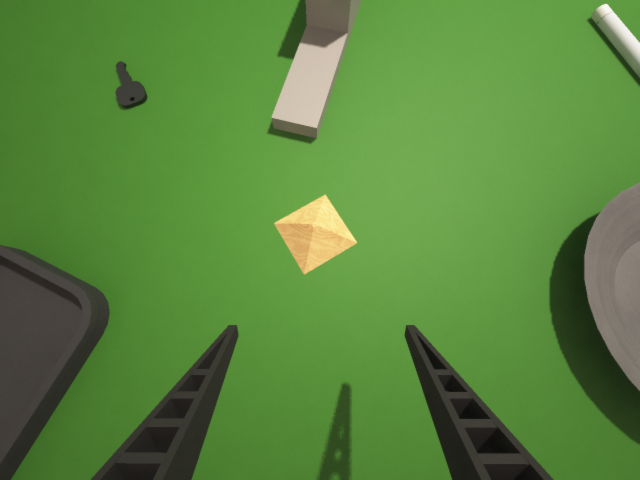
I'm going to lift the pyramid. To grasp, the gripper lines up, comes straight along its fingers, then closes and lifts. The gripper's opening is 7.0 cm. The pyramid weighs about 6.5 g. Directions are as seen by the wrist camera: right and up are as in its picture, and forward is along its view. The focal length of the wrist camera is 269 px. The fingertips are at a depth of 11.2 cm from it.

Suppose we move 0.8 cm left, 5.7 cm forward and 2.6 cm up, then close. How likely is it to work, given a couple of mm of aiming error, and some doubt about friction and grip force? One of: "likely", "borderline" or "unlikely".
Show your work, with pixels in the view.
Open fingertips: [252, 258] and [363, 258]
Their height above the table: 0.9 cm
Way in: clear.
Between the pads: nothing. They close 0.2 cm short of it.
Answer: unlikely
